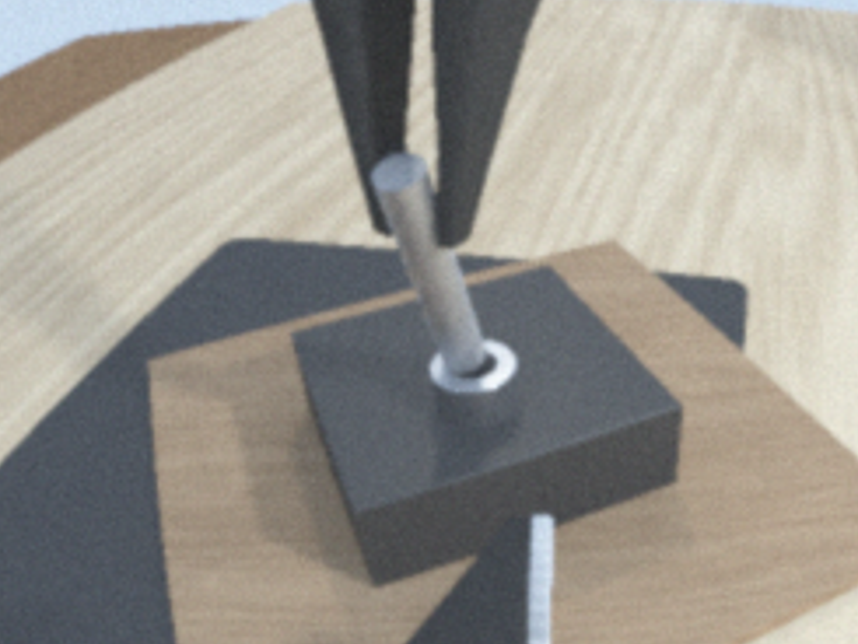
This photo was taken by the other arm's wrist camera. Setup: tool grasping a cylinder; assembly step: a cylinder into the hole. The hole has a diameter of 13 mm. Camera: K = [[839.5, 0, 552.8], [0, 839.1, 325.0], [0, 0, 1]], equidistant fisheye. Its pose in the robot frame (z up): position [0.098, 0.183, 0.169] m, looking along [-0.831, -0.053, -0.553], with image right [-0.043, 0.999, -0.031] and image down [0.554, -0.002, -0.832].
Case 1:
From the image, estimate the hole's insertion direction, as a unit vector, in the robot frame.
[0.00, 0.00, -1.00]
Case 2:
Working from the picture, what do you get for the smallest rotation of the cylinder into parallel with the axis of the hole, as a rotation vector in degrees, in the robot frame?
[-5, -19, 0]
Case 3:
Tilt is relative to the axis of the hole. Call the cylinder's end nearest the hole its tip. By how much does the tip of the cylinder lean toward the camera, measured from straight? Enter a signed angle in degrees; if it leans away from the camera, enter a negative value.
-18°
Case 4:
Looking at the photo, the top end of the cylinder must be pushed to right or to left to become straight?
right
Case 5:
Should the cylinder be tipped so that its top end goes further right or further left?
right
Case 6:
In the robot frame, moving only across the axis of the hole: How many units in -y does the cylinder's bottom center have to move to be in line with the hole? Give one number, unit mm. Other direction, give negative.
-2.4
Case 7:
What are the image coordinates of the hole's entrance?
[472, 364]
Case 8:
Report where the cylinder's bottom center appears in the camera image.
[463, 354]
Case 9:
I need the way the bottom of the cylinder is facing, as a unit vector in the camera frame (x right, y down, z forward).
[0.12, 0.60, 0.79]
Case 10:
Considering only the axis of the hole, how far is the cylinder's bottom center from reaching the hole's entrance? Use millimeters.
2.1 mm
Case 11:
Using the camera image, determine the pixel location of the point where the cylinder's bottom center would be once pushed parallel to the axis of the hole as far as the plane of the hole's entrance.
[464, 361]
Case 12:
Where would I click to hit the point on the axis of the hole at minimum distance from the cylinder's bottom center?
[472, 357]
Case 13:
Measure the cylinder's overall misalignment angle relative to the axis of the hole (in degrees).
20 degrees
